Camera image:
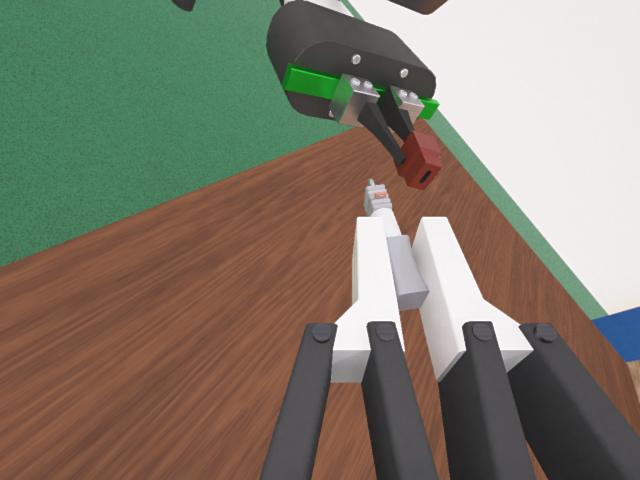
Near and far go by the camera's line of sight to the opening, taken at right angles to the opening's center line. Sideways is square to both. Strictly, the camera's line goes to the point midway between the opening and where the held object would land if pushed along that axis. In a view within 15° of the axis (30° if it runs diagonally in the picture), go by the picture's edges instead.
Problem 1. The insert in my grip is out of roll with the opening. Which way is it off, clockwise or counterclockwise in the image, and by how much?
Counterclockwise, by 22°.
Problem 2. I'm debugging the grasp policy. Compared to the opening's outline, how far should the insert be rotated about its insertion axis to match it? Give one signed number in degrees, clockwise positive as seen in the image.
22°
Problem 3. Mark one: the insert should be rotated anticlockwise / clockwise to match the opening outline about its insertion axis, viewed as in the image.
clockwise
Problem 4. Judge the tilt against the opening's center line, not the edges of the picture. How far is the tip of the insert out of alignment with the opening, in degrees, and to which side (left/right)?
3 degrees, left
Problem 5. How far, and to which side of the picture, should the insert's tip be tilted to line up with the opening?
3° to the right
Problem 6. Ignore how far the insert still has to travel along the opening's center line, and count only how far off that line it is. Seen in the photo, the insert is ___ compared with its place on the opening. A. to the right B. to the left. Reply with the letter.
B
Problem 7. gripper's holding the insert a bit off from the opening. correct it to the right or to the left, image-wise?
to the right
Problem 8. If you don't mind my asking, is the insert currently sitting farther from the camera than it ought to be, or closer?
closer
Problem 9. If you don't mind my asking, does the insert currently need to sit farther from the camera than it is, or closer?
farther
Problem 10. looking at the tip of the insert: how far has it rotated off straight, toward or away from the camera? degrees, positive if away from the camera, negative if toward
-4°
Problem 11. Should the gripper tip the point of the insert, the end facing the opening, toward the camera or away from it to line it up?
Away from it
